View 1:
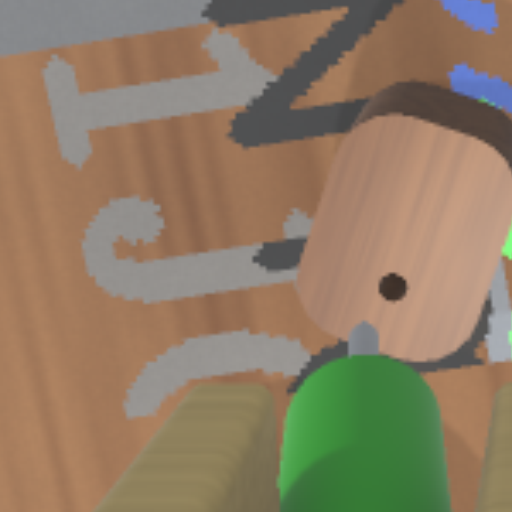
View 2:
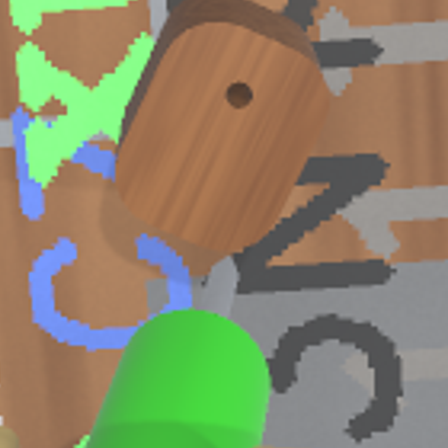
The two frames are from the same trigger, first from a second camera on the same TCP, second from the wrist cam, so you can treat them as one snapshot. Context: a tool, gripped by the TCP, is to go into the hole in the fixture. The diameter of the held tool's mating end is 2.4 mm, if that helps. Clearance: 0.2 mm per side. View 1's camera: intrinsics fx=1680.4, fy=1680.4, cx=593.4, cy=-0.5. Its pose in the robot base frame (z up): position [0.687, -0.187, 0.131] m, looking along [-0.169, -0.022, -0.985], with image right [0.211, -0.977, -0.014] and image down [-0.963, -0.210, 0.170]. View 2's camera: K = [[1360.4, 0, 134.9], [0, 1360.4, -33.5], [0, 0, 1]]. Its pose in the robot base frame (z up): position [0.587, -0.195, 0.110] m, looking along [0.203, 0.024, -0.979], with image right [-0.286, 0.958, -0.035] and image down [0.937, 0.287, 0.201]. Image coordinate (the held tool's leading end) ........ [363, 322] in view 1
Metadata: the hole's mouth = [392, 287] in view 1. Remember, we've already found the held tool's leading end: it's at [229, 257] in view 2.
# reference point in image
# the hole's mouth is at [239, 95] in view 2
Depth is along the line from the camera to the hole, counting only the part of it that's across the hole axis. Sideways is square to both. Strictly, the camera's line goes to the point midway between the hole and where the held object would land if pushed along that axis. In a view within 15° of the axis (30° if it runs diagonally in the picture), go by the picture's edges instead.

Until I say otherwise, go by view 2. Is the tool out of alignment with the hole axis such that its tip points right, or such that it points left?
right
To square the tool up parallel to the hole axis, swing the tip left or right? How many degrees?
left, 8°
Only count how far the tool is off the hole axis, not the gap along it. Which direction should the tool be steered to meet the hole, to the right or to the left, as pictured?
It should be steered to the right.
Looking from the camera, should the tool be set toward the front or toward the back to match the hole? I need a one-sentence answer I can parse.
It should be set toward the front.
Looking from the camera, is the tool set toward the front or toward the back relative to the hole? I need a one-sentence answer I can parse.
It is set toward the back.
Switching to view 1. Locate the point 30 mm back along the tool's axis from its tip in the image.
[363, 479]
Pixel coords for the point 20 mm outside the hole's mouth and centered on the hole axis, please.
[363, 364]
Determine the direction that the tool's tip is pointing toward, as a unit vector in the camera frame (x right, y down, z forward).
[-0.13, -0.16, 0.98]
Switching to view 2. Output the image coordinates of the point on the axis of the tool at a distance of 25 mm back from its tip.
[187, 402]
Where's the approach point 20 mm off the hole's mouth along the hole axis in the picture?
[247, 159]
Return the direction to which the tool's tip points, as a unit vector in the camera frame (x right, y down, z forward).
[0.18, -0.20, 0.96]
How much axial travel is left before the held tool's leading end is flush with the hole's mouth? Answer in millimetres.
27.3 mm
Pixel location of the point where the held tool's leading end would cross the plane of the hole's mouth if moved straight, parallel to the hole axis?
[221, 153]
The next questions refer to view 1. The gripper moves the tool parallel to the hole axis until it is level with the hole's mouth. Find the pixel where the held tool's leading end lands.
[404, 223]
